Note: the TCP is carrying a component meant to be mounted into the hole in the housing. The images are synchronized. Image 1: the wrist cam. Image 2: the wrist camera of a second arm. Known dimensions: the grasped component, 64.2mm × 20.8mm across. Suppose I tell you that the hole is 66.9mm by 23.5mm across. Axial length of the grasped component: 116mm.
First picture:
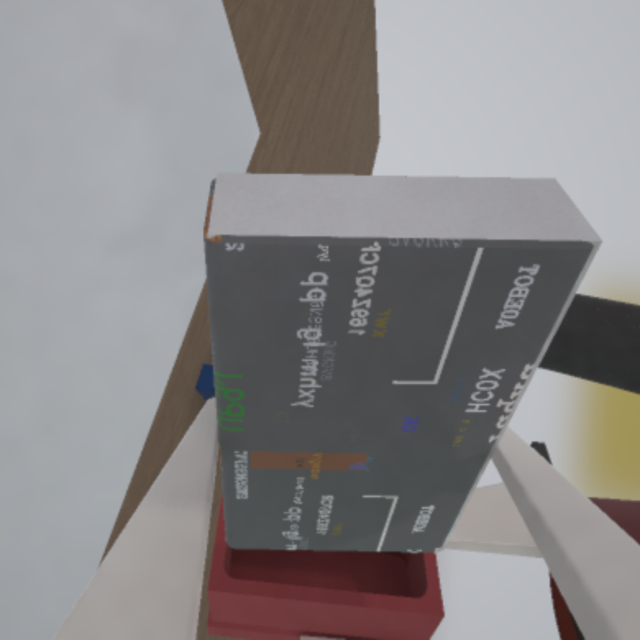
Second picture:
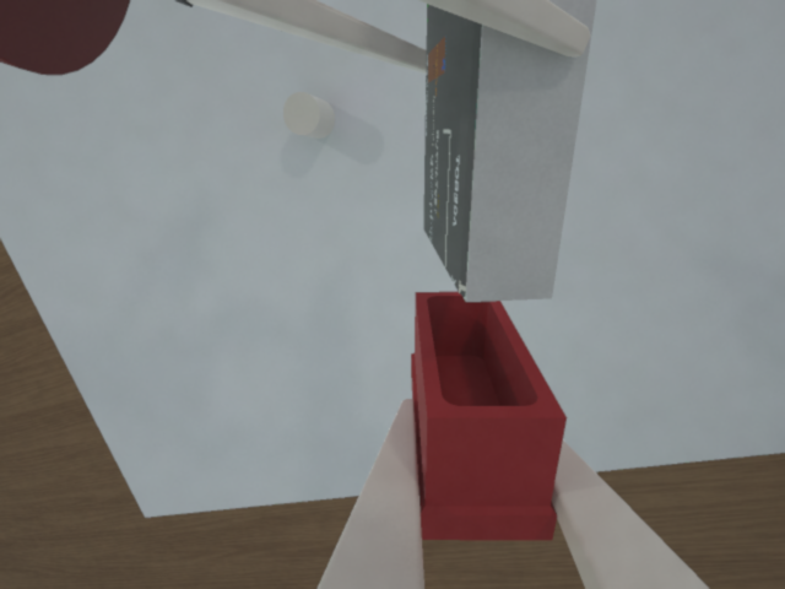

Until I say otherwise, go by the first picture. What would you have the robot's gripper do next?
Roll the component 4 degrees clockwise, as seen from its back end. Then push it straight in.
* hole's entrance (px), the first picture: (324, 550)
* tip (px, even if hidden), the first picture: (331, 515)
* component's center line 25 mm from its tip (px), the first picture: (339, 474)
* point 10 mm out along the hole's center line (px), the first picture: (327, 537)
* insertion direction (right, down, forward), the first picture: [-0.01, 0.78, 0.63]
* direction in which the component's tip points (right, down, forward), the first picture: [-0.01, 0.78, 0.63]
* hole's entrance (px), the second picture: (470, 337)
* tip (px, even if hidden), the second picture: (472, 255)
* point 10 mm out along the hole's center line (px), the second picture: (472, 308)
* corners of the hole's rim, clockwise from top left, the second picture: (426, 295), (486, 295), (542, 406), (443, 406)
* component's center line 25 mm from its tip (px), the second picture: (478, 164)
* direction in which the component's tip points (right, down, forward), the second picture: [0.01, 0.92, 0.39]
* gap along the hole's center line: 27 mm
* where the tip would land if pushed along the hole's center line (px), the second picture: (467, 337)
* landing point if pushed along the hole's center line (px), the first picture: (324, 552)
